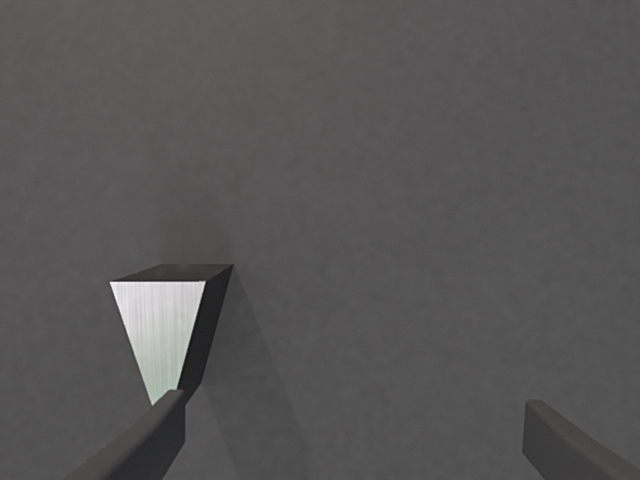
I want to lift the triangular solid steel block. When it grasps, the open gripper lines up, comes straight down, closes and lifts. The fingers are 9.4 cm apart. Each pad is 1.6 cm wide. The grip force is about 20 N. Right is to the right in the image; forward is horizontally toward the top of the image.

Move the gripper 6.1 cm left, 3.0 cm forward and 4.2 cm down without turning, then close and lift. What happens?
It's held firmly, and lifts cleanly.
